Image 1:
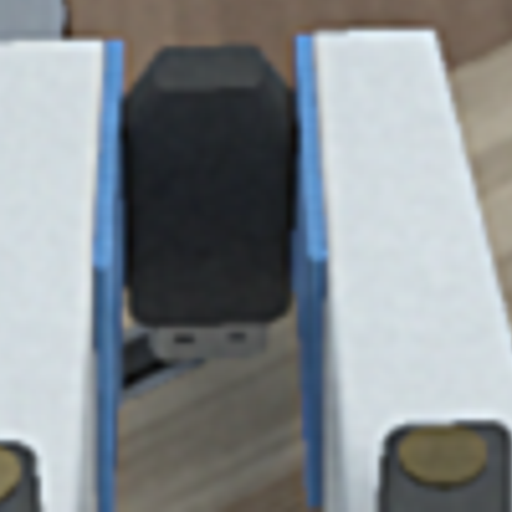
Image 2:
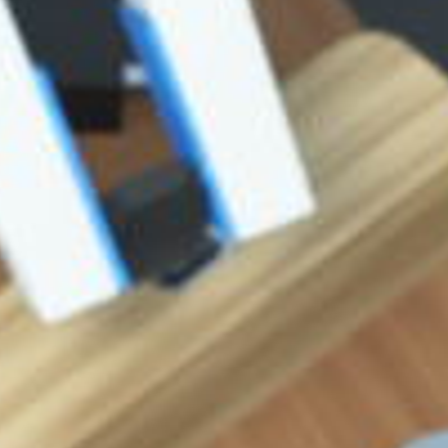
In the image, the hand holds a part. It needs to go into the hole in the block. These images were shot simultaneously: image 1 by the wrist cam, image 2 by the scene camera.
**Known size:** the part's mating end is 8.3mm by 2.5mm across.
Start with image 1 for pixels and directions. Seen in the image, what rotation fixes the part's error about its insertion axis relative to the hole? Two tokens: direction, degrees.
anticlockwise 20
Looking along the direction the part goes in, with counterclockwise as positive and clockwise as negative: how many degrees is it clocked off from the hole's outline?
-20°
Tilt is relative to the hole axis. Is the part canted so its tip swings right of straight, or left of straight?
Left
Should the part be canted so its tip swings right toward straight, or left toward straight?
Right
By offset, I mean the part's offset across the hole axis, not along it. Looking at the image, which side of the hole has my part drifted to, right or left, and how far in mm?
Right, 4.6 mm
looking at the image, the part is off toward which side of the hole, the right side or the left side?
the right side
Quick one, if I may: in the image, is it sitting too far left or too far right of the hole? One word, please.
right
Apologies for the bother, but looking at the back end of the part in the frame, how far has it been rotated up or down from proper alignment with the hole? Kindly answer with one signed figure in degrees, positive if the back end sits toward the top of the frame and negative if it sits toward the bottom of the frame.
+20°
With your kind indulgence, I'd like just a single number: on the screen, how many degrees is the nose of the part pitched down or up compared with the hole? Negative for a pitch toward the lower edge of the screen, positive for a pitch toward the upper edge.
-20°
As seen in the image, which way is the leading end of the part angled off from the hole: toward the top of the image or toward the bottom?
bottom
